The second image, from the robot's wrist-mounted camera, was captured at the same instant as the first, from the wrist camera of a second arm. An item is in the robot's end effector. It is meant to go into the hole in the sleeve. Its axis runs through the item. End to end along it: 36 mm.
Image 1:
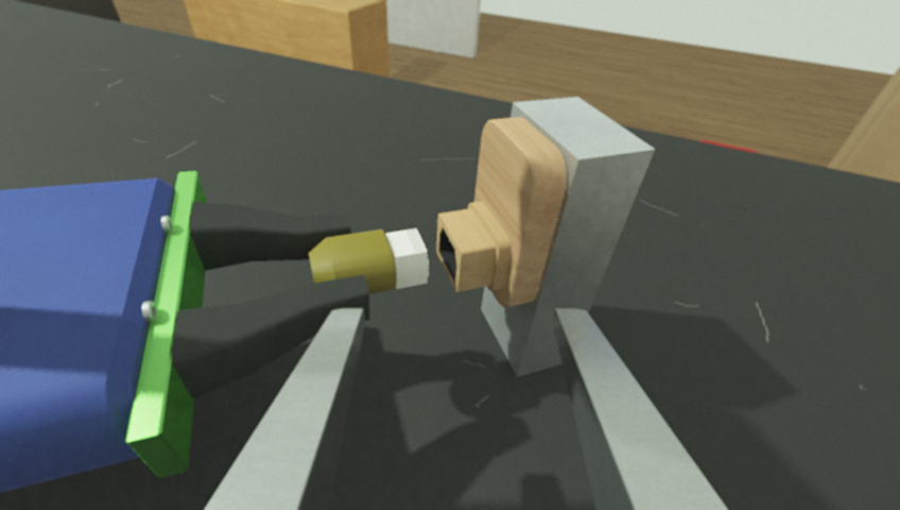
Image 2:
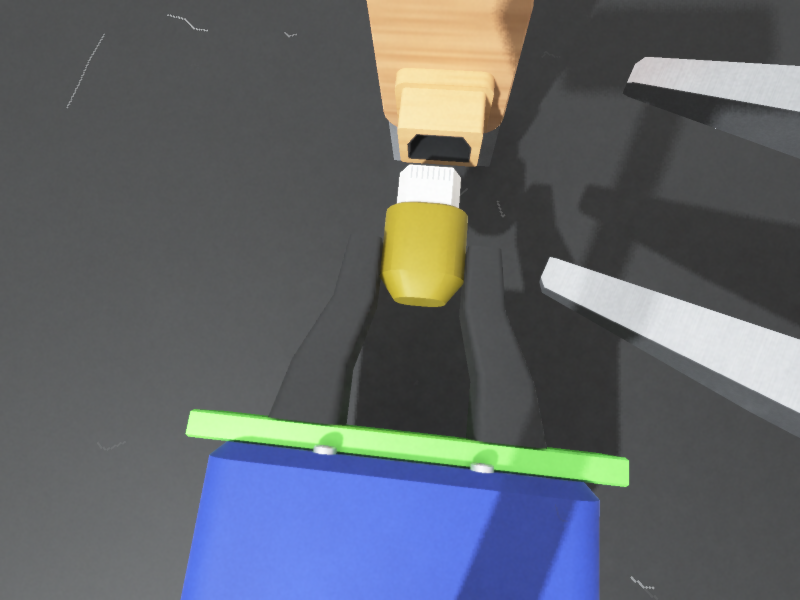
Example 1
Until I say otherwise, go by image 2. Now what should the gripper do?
Roll the item 2 degrees anticlockwise, as seen from its back end. Move the item 2 mm to the right. Then guide it straight in.
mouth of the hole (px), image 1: [447, 252]
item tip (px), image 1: [421, 253]
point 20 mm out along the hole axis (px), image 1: [390, 263]
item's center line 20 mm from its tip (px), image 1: [362, 263]
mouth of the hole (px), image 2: [439, 148]
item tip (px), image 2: [430, 176]
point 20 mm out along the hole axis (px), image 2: [432, 215]
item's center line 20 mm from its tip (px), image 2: [424, 245]
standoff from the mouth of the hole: 9 mm
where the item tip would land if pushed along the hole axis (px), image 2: [433, 147]
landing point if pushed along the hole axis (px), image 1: [446, 248]
